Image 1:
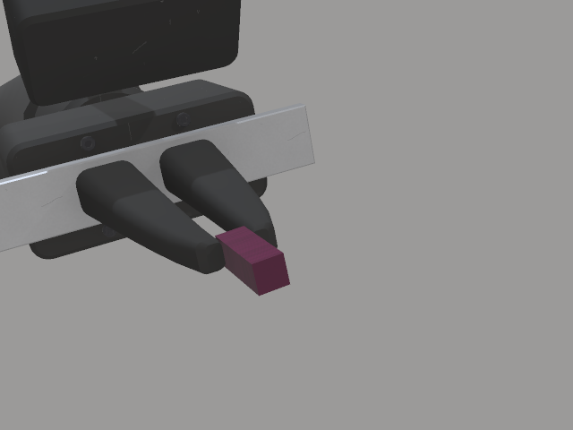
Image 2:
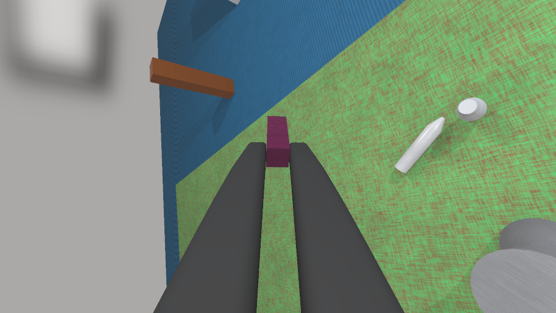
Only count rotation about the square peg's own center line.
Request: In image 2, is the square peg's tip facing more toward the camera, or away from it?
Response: away
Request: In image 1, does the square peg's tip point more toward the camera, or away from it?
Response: toward
